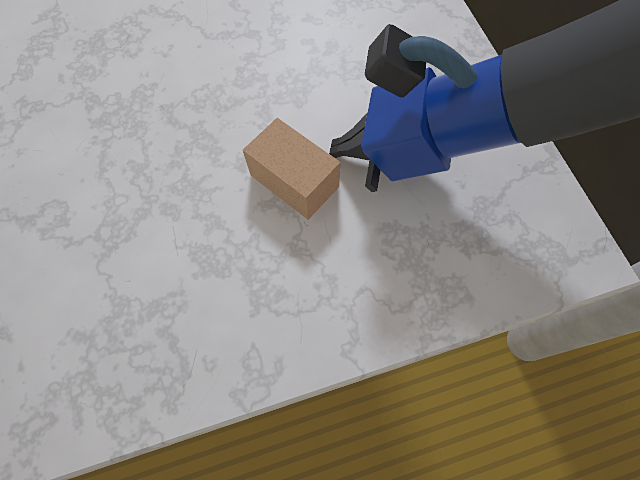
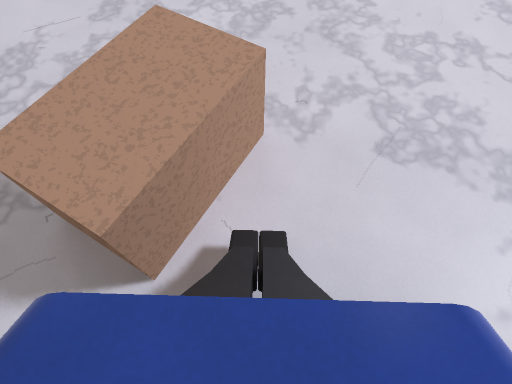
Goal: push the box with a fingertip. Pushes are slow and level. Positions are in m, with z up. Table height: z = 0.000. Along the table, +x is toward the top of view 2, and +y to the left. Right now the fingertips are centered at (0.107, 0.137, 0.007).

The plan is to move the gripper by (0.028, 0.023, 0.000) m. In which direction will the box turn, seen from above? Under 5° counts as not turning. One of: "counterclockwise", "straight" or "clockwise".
counterclockwise

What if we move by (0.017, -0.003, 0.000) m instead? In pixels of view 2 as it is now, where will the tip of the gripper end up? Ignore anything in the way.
(267, 191)

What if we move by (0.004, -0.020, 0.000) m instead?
(321, 227)

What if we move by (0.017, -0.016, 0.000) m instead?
(307, 190)

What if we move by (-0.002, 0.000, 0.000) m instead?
(258, 244)
